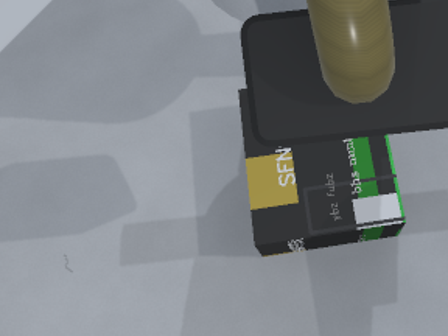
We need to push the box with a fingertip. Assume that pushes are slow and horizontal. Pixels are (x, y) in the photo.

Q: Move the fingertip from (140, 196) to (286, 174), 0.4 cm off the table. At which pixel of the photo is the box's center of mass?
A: (318, 163)

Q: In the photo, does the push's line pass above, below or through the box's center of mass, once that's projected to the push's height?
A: Through it

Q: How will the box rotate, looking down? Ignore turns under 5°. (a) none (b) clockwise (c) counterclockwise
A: a
